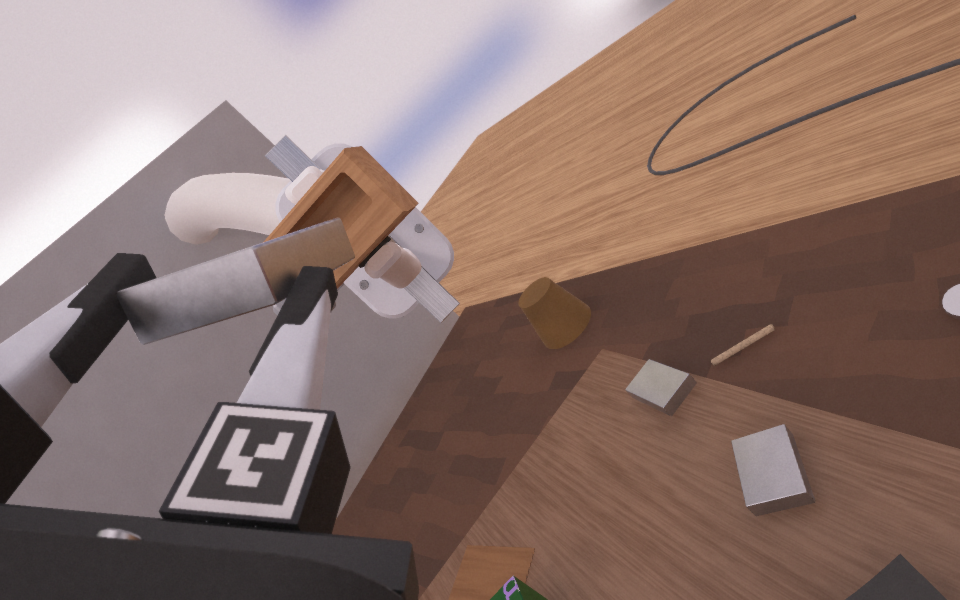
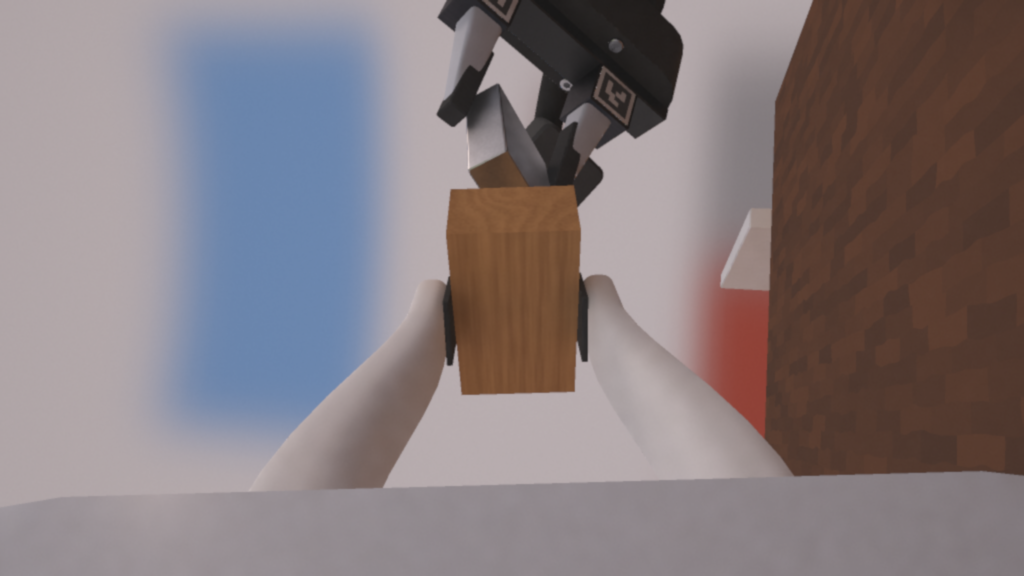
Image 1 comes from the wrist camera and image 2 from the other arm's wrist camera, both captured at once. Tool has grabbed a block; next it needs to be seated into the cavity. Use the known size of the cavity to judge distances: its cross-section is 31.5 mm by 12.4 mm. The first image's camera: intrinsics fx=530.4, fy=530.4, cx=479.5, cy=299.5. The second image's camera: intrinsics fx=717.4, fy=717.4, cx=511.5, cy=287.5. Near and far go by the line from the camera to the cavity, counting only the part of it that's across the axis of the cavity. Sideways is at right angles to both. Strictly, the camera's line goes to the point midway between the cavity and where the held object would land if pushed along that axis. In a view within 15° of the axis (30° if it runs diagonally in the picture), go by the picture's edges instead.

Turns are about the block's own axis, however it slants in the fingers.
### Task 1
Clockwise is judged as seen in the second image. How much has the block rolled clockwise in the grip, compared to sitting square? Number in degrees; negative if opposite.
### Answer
21

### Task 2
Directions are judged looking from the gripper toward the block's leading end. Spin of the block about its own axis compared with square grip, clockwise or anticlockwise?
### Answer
anticlockwise

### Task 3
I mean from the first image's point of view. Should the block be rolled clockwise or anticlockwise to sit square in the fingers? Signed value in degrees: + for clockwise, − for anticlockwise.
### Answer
21

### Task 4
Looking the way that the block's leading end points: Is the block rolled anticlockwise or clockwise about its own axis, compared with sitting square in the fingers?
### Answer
anticlockwise
